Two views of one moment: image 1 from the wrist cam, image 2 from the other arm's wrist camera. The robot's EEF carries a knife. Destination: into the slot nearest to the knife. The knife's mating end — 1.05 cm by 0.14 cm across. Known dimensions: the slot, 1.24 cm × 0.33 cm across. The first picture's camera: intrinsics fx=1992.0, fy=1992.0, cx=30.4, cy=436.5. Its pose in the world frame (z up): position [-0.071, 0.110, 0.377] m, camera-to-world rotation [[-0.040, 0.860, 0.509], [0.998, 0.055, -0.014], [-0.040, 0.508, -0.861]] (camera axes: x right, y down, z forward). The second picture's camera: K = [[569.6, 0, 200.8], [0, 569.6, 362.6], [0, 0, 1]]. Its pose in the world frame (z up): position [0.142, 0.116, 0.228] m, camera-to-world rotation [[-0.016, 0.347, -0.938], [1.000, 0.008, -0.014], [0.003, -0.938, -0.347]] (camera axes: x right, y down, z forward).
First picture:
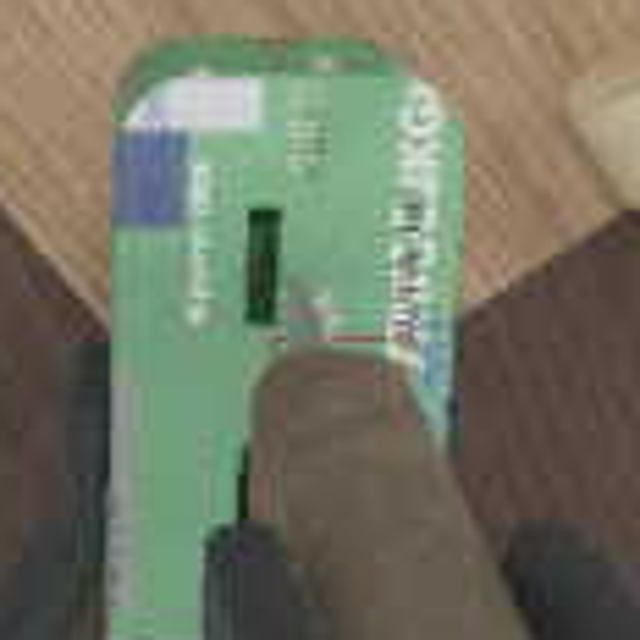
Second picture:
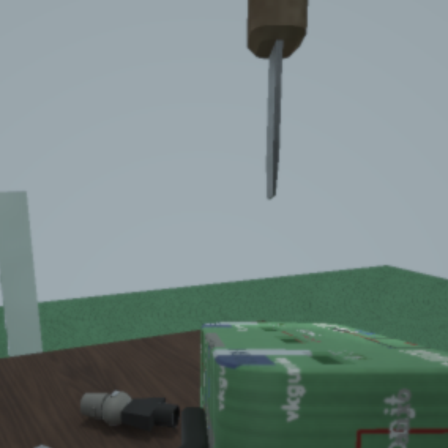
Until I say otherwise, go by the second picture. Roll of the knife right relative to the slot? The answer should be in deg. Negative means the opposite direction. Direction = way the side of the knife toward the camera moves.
0
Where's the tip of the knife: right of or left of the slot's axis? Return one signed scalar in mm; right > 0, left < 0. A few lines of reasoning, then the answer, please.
Tip at [271, 197], slot at [270, 328]
Gap along the axis ≈ 29.2 mm
Pushed straight in, it lands at [268, 327]
Its miss has a component of 1.7 px left
Scale that way ≈ 4.39 px/mm
Offset = 1.7 / 4.39 = 0.4 mm
=> -0.4
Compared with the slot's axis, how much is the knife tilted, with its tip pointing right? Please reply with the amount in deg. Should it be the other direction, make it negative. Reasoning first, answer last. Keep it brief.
Tip at [271, 197]
30 mm back along its center line: [275, 53]
If it were straight, that would be at [274, 55]
The difference has a component of 1.0 px right
At about 4.67 px/mm, that's 1.0 / 4.67 = 0.2 mm
Its back end leans asin(0.2 / 30) = 0° that way
=> 0
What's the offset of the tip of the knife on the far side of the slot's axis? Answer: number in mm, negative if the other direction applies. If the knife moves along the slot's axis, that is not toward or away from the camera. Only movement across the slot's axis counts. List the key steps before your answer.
The second picture: tip at [271, 197], slot at [270, 328]
The first picture: tip at [288, 319], slot at [262, 267]
Let g be the gap along the axis, d the offset away from the second picture's camera, and s the offset to the right in the second picture
s ≈ -0.4 mm
In the second picture it looks 29.2 mm out along the axis: 1.0 g + 0.08 d = 29.2
In the first picture it looks 5.1 mm out along the axis: 0.24 g - 0.85 d + 0.47 s = 5.1
Solving: g = 29.0 mm, d = 2.0 mm
=> 2.0
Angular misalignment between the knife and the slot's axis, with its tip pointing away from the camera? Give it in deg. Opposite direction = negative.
2
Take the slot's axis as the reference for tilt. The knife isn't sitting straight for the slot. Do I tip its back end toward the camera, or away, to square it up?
Away
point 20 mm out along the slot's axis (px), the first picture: [279, 316]
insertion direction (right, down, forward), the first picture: [0.03, -0.31, 0.95]
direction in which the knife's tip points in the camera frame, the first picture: [0.03, -0.34, 0.94]
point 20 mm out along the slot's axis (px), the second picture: [272, 238]
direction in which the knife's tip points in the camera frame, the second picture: [-0.01, 0.99, 0.17]
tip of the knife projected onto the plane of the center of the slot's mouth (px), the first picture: [262, 247]
